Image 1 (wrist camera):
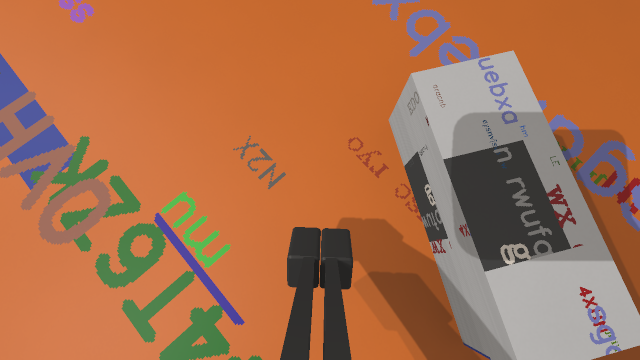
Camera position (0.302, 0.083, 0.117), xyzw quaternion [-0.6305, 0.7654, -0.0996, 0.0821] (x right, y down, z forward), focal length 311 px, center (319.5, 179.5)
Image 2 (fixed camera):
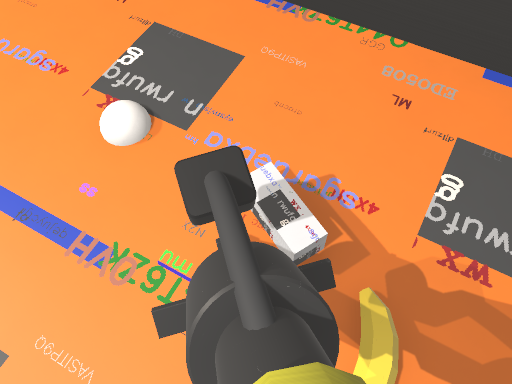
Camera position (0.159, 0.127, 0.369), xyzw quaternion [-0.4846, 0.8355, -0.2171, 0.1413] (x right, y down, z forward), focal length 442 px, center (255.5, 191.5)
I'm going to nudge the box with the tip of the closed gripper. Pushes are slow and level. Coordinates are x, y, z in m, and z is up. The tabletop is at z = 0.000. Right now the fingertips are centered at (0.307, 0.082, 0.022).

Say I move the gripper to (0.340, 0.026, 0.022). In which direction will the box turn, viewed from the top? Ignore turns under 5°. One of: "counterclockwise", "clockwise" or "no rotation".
clockwise

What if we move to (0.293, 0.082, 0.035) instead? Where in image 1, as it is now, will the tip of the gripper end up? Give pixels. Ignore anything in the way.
(332, 296)

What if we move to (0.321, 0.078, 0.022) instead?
(324, 197)
